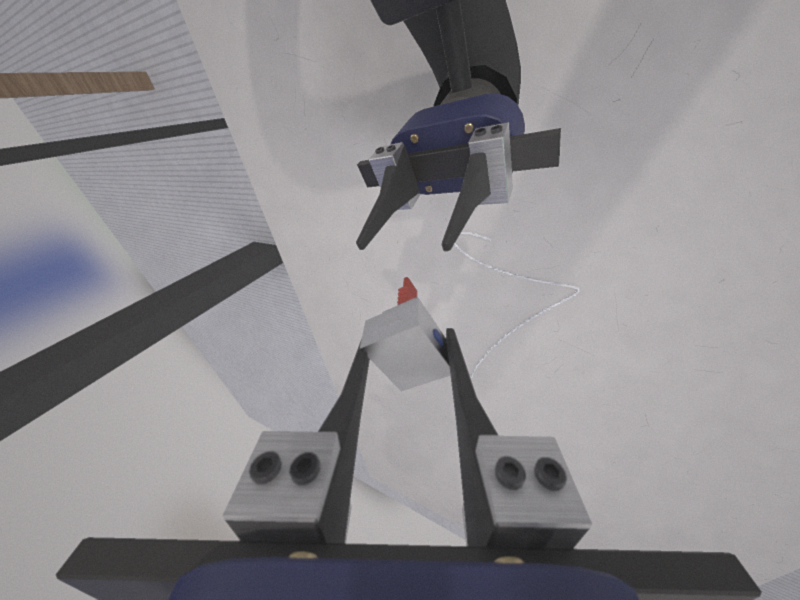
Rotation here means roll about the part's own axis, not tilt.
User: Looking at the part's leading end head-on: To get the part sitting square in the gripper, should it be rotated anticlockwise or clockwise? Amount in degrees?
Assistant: Anticlockwise, 30°
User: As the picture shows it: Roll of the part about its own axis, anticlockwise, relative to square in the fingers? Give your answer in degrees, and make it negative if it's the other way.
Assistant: 30
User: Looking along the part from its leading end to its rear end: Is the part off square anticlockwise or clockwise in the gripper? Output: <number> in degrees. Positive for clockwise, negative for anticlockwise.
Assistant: 30
